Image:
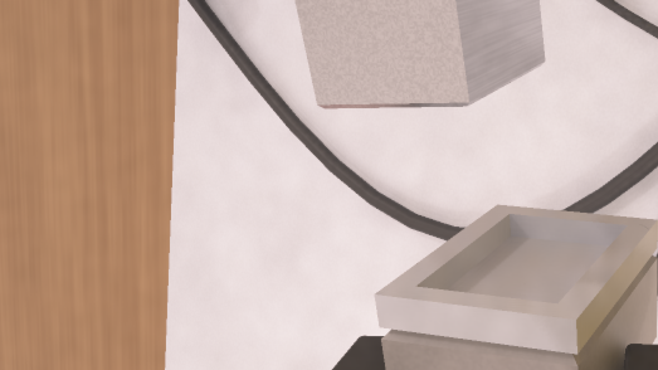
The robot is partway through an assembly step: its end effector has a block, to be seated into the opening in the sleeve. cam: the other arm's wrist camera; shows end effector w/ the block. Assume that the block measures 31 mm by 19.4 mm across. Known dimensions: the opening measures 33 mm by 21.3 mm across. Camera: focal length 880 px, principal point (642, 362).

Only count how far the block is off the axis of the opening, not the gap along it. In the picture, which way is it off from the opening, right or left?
left

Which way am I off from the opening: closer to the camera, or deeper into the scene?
Closer to the camera.

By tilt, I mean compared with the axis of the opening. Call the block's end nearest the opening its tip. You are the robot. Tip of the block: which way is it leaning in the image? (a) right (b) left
a

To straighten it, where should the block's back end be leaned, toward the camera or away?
It should be leaned toward the camera.

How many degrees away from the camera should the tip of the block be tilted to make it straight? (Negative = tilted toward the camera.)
2°
